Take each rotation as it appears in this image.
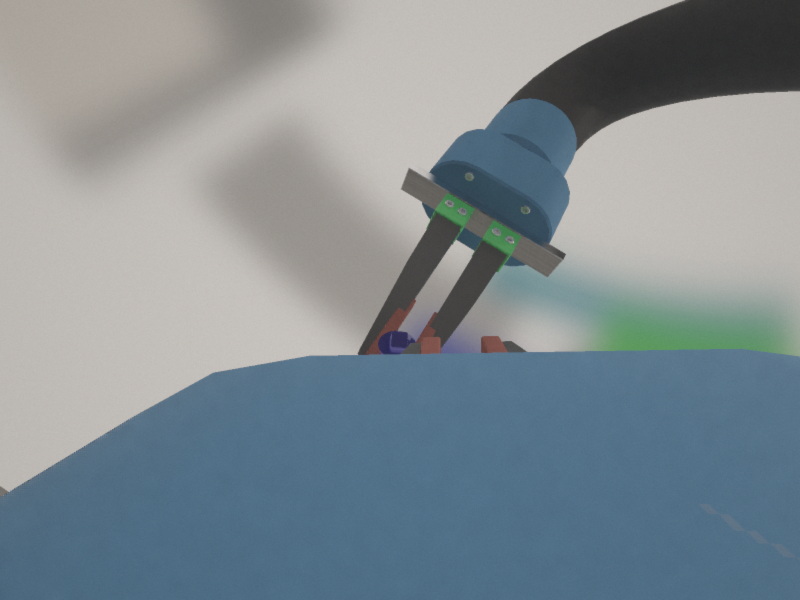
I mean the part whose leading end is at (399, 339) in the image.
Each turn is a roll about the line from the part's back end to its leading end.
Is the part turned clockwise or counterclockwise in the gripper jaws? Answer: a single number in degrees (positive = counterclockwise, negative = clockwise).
27.7
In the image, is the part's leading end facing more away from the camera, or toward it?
toward
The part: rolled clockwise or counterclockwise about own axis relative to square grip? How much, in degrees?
counterclockwise, 27.7°
